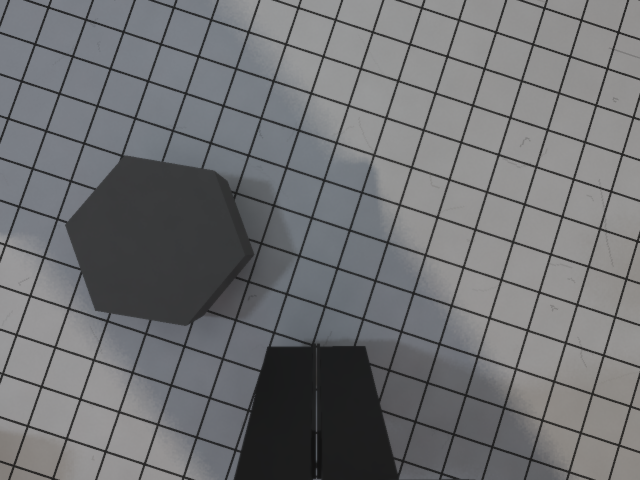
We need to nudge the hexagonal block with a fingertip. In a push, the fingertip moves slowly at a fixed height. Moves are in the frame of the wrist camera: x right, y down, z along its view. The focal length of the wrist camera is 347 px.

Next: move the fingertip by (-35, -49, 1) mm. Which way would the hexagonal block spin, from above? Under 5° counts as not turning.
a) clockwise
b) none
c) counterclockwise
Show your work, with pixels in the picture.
The push goes from (316, 362) to (199, 198).
In the picture, it goes mostly up.
The center of mass is at (166, 240).
The push's line passes right of the center of mass.
Pushing up, right of the center of mass, turns it counterclockwise.
Answer: c

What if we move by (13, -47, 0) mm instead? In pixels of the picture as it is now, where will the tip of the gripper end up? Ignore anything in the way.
(361, 204)
